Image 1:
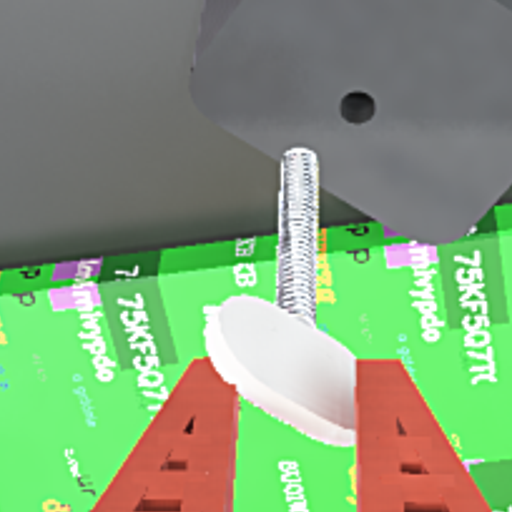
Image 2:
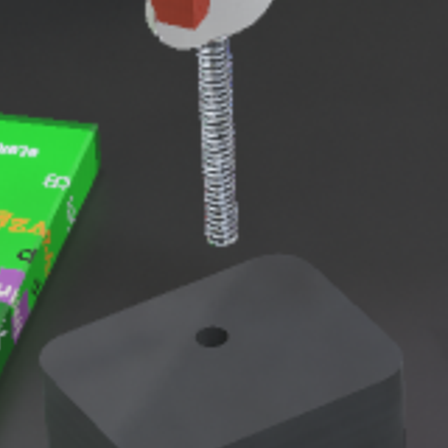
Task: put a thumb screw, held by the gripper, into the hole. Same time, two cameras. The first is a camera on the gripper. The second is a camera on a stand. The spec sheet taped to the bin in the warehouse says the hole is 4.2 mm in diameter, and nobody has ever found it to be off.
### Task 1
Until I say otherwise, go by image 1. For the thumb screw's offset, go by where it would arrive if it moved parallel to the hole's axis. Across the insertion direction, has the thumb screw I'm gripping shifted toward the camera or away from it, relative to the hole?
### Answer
It has shifted away from the camera.
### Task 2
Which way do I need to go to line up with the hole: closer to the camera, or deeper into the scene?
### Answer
Closer to the camera.
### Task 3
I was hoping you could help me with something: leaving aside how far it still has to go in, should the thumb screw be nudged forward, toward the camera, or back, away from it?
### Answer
forward
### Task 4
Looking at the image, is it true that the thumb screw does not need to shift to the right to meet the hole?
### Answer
No
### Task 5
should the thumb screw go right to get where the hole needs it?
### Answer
yes
